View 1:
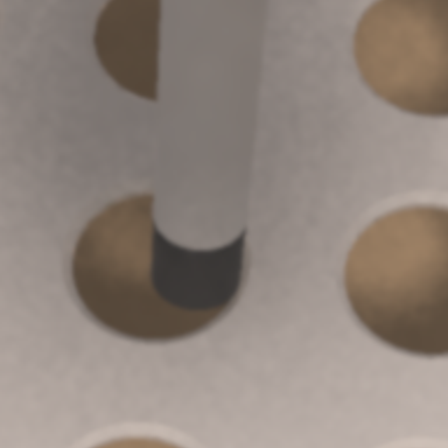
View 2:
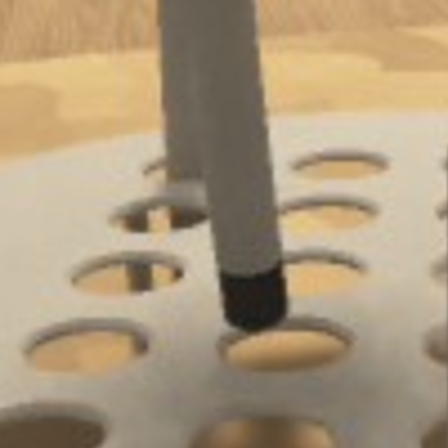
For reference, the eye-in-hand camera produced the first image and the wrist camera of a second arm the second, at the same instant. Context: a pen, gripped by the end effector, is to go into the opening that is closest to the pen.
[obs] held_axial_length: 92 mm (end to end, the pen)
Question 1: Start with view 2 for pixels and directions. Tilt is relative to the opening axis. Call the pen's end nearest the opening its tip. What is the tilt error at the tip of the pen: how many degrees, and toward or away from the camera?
12° away from the camera
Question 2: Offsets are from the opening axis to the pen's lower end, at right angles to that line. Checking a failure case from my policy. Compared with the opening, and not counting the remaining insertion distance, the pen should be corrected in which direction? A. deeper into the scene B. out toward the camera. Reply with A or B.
B
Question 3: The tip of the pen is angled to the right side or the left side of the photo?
It is angled to the right side.
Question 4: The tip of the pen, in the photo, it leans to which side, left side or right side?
right
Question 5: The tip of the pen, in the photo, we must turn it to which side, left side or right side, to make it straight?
left
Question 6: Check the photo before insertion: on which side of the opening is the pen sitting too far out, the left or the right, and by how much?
The left, 3.4 mm
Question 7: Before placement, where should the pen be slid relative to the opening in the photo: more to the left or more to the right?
It should be slid more to the right.
